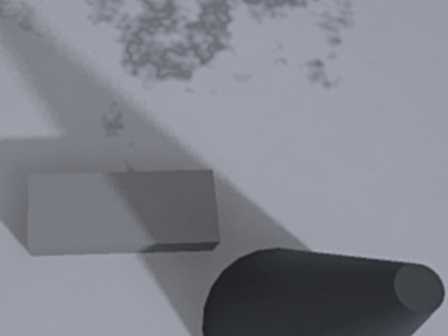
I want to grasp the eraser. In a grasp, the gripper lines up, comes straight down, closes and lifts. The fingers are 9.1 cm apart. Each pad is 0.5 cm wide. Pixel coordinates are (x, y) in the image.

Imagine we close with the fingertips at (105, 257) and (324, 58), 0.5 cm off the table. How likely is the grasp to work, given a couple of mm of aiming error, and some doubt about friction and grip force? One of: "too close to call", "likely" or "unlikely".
too close to call
